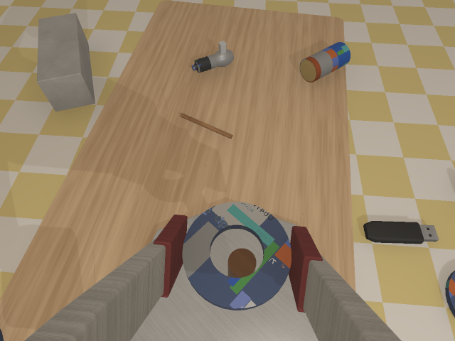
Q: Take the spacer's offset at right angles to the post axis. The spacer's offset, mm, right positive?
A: -3 mm
